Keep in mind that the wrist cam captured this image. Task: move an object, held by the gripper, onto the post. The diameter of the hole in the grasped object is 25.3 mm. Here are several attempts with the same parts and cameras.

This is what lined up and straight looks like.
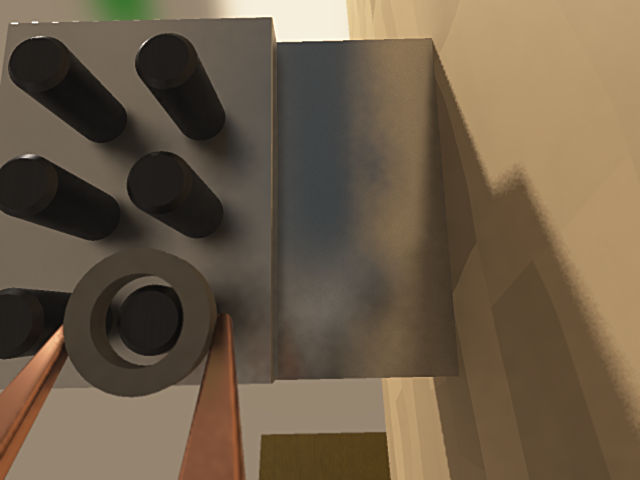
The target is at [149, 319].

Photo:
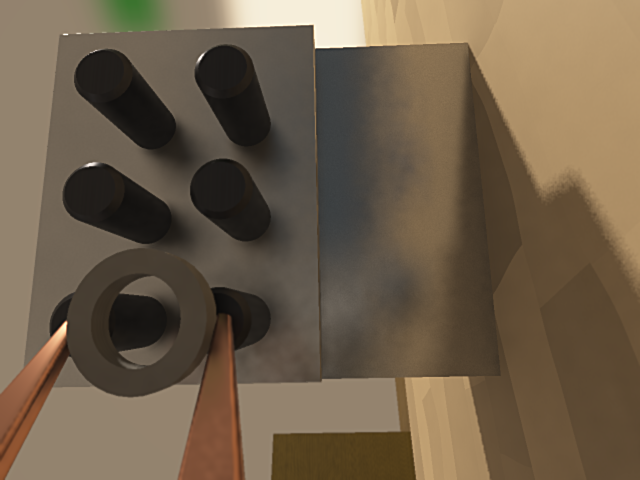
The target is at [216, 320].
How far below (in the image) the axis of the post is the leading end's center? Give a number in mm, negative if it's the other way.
-1.0

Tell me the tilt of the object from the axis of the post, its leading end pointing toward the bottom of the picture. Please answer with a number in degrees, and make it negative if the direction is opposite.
0

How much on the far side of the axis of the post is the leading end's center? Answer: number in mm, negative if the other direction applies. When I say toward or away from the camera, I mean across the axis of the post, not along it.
17.5

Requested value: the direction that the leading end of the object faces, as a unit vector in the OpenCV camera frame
[0.09, 0.18, 0.98]

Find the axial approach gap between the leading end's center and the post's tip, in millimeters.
6.0 mm

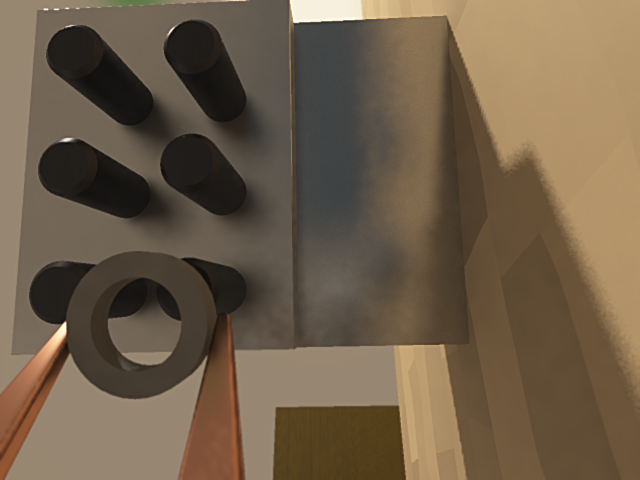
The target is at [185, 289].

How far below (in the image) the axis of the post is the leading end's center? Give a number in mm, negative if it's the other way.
8.7

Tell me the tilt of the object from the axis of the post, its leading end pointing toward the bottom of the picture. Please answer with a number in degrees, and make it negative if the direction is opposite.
-3

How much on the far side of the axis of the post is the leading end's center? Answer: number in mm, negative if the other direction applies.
6.5

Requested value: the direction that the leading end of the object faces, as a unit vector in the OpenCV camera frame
[0.07, 0.07, 1.00]

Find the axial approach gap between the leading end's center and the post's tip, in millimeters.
11.0 mm

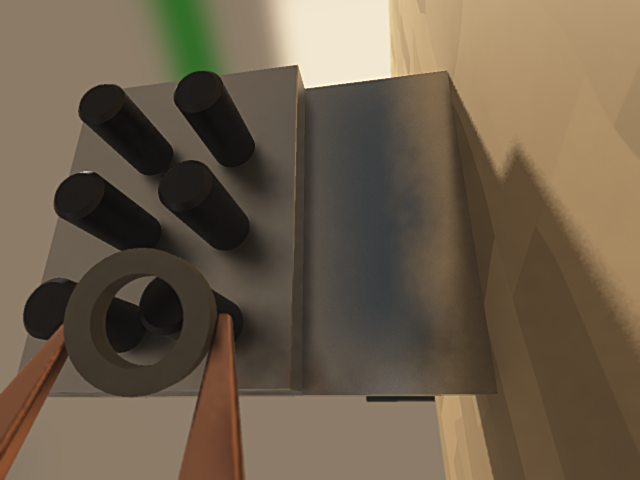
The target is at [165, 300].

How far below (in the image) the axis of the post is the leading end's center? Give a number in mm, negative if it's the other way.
6.8

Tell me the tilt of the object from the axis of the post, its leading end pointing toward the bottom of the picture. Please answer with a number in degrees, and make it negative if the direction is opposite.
-7

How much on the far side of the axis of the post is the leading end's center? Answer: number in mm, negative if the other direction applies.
-2.6

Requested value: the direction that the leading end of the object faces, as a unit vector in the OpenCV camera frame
[0.01, 0.18, 0.98]

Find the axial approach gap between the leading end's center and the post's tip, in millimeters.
7.4 mm

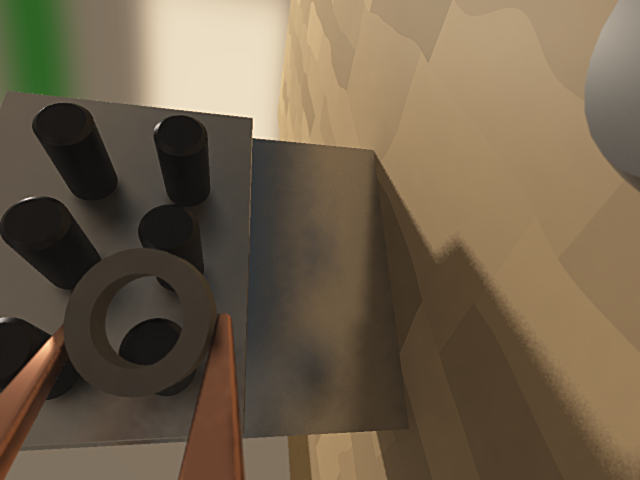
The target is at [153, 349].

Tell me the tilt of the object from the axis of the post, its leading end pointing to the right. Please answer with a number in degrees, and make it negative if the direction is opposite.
12

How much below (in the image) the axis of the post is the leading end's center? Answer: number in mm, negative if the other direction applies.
-6.3

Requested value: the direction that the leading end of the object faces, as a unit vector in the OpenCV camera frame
[0.01, 0.18, 0.98]

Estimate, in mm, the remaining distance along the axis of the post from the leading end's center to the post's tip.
Can't tell exactly from nearly end-on: probably 8 to 23 mm. A look from the side would help.

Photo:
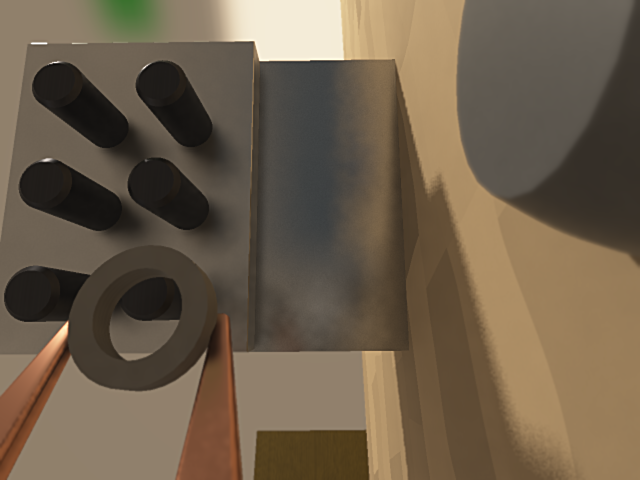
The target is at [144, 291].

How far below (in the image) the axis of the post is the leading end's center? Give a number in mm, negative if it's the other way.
8.3

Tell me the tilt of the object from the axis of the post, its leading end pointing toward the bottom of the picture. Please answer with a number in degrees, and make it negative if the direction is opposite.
13

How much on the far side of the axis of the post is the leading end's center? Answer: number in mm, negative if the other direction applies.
-16.0

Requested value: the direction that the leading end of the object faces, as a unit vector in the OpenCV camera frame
[0.12, 0.40, 0.91]

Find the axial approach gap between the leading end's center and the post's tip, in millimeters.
28.8 mm

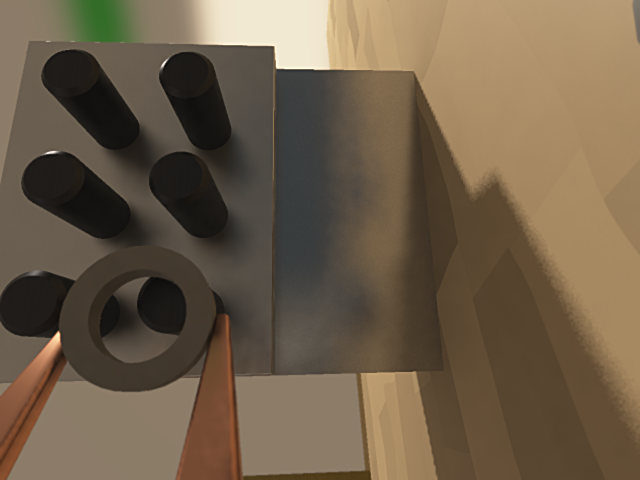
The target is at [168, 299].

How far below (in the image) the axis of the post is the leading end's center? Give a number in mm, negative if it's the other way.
7.3

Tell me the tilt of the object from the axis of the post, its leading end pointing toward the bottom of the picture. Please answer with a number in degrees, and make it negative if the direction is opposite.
6

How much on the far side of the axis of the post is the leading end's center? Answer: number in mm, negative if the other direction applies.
0.8

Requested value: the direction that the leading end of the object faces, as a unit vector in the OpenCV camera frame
[-0.12, 0.35, 0.93]

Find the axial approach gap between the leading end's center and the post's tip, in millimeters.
8.9 mm
